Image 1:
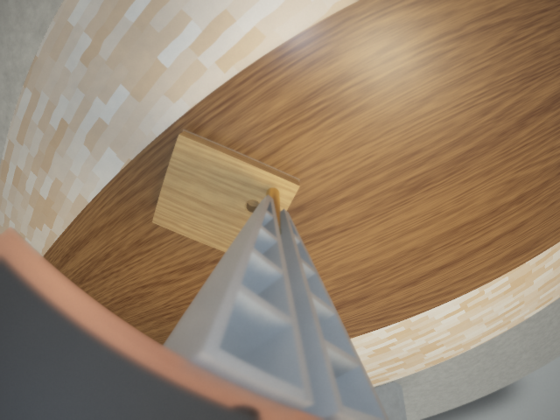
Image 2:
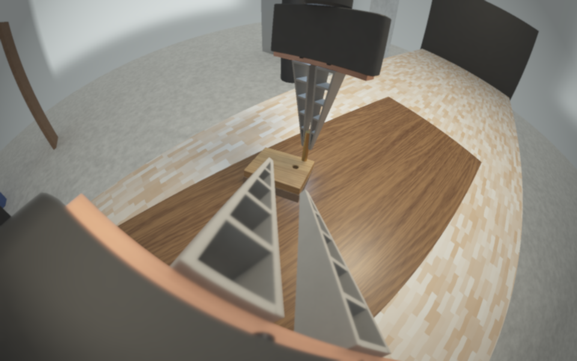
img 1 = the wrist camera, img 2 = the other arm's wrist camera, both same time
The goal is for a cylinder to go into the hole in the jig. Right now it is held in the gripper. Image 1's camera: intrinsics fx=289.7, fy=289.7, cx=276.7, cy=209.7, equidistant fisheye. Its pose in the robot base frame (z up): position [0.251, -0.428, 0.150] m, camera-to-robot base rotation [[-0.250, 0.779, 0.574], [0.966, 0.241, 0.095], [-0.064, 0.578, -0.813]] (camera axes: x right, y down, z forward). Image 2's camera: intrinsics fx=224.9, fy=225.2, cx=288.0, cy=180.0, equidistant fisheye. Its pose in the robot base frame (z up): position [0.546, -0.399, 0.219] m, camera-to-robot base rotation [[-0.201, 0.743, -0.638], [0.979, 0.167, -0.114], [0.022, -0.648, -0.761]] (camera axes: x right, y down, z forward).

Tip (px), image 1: (272,193)
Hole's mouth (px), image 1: (252,207)
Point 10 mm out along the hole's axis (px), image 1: (251,215)
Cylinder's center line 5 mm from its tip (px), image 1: (272,197)
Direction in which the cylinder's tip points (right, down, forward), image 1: [-0.01, -0.45, 0.89]
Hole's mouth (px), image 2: (295,166)
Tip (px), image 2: (304,160)
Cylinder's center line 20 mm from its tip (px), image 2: (306,147)
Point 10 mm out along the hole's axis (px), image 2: (296,160)
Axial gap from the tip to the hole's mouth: 4 mm
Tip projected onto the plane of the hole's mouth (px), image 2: (303,162)
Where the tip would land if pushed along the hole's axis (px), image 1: (272,191)
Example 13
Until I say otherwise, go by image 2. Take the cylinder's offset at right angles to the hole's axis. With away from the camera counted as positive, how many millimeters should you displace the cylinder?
-12 mm
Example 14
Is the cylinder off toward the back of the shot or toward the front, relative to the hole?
Toward the back
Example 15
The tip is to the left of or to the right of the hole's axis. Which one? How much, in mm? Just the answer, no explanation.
10 mm right
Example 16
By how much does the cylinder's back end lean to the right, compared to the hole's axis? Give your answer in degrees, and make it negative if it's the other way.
0.0
